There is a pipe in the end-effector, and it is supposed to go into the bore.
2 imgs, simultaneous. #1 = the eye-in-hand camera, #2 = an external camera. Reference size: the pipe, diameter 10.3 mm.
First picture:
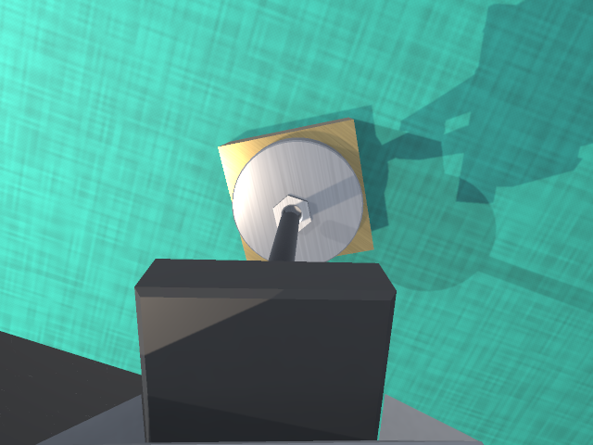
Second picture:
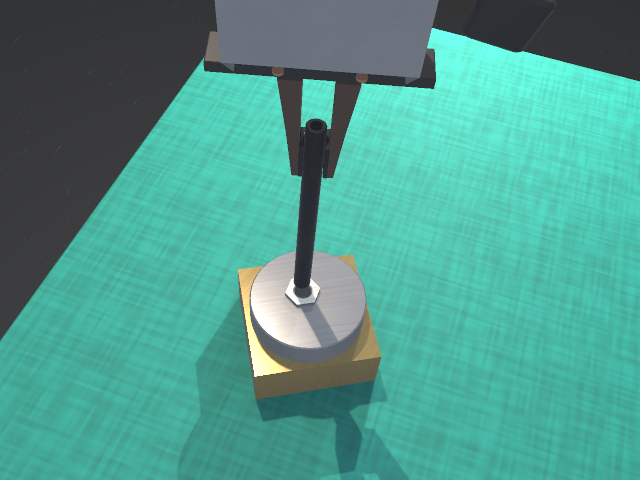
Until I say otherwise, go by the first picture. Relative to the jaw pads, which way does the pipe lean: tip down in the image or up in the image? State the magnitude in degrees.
Down, 0.7°
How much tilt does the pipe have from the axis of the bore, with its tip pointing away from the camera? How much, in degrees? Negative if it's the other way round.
0.7
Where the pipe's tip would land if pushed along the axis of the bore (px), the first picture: [290, 216]
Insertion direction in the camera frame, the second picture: [-0.06, 0.60, 0.80]
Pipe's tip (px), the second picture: [301, 281]
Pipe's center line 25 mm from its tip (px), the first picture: [286, 235]
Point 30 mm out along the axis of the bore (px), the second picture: [304, 263]
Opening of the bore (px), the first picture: [292, 214]
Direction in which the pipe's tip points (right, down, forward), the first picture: [0.04, -0.28, 0.96]
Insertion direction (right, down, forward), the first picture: [0.04, -0.29, 0.96]
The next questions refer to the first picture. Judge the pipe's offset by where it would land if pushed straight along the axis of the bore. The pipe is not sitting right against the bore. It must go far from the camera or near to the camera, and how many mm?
Near to the camera, by 1.1 mm.
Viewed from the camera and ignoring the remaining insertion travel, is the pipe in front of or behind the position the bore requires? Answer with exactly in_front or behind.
behind
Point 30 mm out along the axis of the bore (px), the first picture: [288, 231]
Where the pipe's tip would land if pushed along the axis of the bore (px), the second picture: [301, 289]
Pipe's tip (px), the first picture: [289, 221]
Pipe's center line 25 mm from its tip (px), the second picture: [304, 258]
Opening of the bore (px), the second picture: [302, 290]
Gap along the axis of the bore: 8.8 mm
